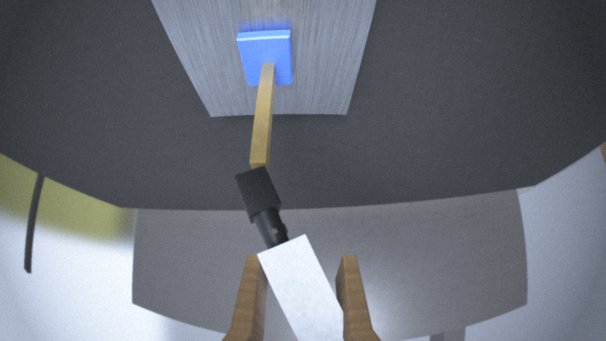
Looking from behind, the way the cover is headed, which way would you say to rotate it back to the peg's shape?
Counterclockwise.
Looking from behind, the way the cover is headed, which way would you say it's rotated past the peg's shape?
Clockwise.
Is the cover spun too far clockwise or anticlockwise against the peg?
clockwise
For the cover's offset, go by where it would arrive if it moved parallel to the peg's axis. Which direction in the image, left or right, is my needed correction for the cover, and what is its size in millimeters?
Right, 3.2 mm
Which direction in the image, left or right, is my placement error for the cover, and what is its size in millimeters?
Left, 3.2 mm
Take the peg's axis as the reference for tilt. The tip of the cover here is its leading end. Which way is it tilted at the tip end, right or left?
left
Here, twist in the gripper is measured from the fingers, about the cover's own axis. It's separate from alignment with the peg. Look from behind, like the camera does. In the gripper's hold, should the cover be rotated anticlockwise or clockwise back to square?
It should be rotated anticlockwise by 10 degrees.
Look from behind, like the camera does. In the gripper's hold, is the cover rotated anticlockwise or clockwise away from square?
It's rotated clockwise by 10 degrees.
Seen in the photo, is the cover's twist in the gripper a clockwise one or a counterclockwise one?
It's a clockwise twist.
